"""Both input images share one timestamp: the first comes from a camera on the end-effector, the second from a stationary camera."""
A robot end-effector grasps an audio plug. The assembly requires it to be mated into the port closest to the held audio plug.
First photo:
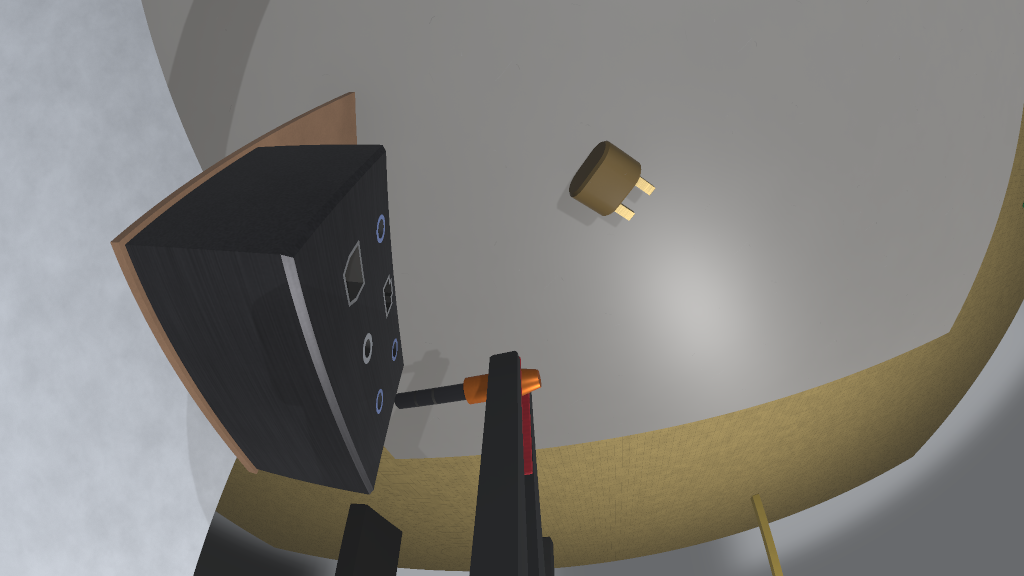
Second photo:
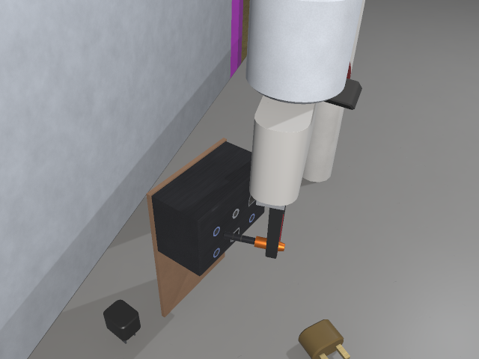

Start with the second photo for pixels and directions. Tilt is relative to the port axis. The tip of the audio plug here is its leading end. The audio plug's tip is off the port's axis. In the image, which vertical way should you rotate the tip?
Up
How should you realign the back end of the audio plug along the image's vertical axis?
Tilt it down
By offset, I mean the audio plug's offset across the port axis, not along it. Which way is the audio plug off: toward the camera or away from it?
Away from the camera, 1 mm.
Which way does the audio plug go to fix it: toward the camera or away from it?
Toward the camera, 1 mm.
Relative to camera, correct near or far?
Near
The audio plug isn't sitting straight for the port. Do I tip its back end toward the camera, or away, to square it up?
Toward
